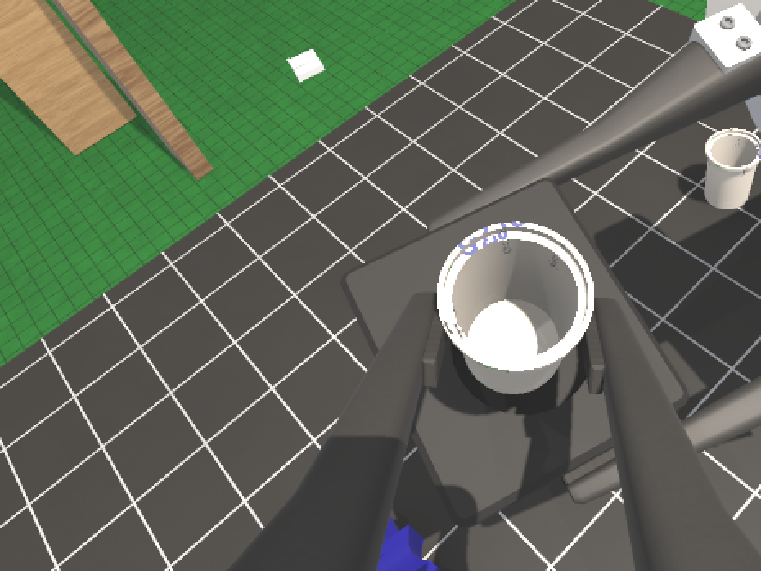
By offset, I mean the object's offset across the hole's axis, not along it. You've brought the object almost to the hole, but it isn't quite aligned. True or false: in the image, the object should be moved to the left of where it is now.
False
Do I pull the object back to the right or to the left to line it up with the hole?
right
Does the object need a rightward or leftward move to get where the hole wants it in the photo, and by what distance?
Rightward, 2.2 mm
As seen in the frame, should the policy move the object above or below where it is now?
Above
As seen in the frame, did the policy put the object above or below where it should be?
Below
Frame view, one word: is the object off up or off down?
down
